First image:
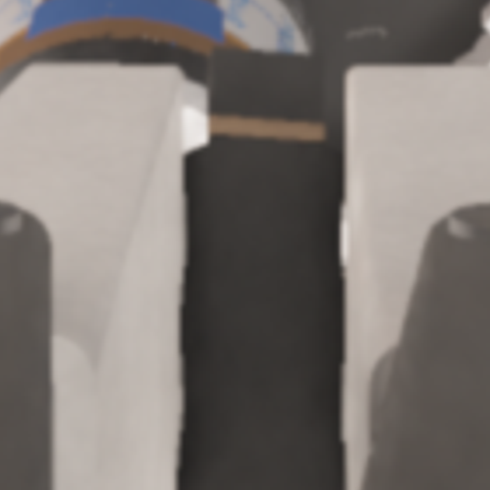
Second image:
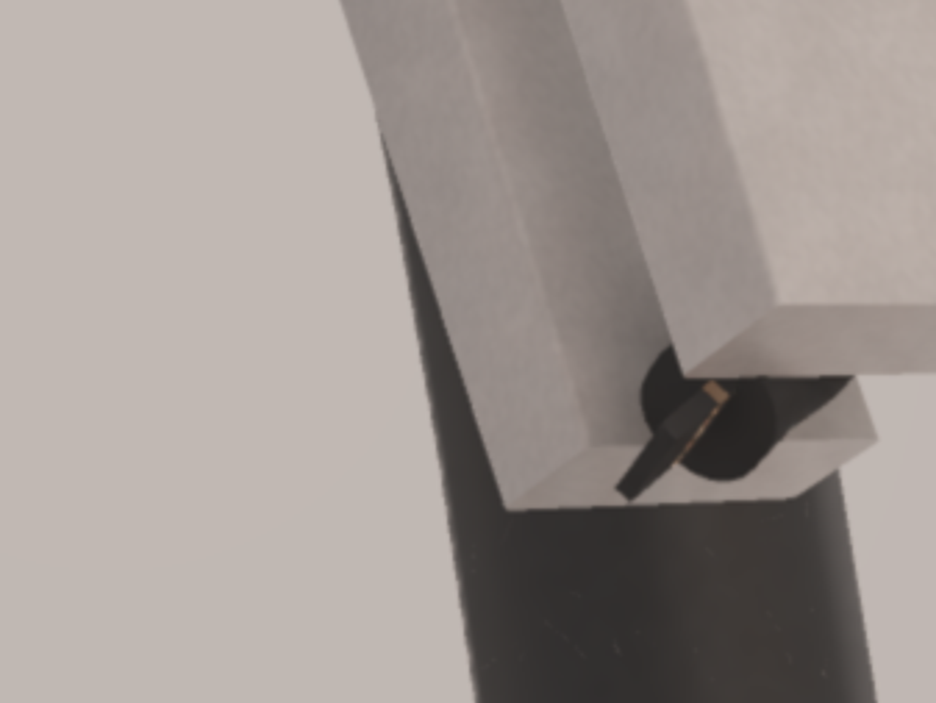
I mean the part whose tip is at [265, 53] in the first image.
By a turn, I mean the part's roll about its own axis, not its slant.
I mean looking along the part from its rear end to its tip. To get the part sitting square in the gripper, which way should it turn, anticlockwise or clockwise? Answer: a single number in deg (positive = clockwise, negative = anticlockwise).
-12

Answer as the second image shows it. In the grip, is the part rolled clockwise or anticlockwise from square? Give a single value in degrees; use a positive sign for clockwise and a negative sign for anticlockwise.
-12

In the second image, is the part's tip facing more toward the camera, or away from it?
toward
